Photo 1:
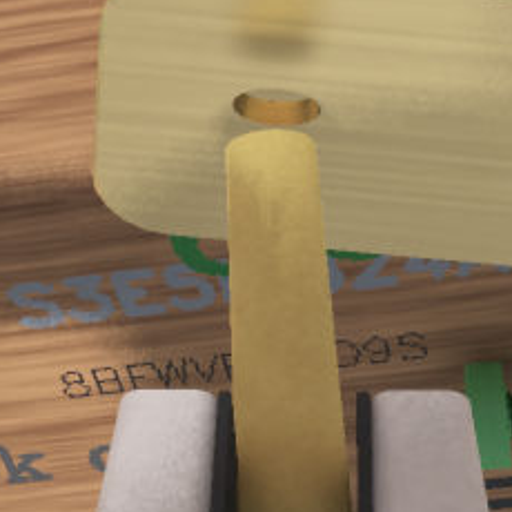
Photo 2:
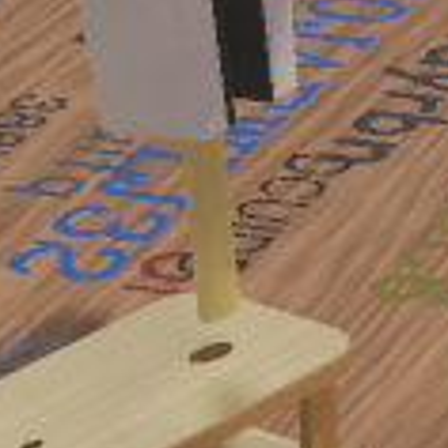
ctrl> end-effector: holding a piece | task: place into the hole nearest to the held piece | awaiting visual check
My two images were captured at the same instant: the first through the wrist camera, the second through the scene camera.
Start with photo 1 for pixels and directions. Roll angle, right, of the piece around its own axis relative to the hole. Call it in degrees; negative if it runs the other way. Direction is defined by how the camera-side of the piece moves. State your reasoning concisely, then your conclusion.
Across its leading end, its midline runs from (226, 150) to (314, 145)
Matched to the hole, that would run from (226, 146) to (314, 149)
So it's rolled about 8° left
=> -8
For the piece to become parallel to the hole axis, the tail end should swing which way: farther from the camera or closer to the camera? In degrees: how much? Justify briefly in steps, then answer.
If it were straight, the piece would be seen about 45° from end-on
It's seen about 44° from end-on
Its tail end leans 45 - 44 = 1° closer to the camera, so its leading end points farther from the camera
=> 1 deg farther
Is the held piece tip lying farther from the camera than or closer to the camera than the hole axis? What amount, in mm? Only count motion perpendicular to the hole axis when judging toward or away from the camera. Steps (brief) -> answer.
Photo 1: leading end at (270, 147), hole at (276, 107)
Photo 2: leading end at (219, 310), hole at (211, 352)
Let g be the gap along the axis, d the offset away from photo 1's camera, and s the offset to the right in photo 1
s ≈ -0.3 mm
In photo 1 it looks 3.2 mm out along the axis: 0.69 g + 0.73 d = 3.2
In photo 2 it looks 1.4 mm across the axis (right is positive): -0.78 d - 0.63 s = 1.4
Solving: g = 6.3 mm, d = -1.6 mm
=> 1.6 mm closer
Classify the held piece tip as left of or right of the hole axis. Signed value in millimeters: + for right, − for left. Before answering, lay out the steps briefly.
Leading end at (270, 147), hole at (276, 107)
Gap along the axis ≈ 6.2 mm
Pushed straight in, it lands at (272, 94)
Its miss has a component of 4.0 px left
Scale that way ≈ 11.77 px/mm
Offset = 4.0 / 11.77 = 0.3 mm
=> -0.3
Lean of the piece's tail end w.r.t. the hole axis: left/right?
right
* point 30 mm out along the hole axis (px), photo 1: (264, 415)
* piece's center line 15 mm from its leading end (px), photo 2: (208, 205)
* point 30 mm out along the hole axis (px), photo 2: (196, 136)
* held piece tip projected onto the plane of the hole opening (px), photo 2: (222, 354)
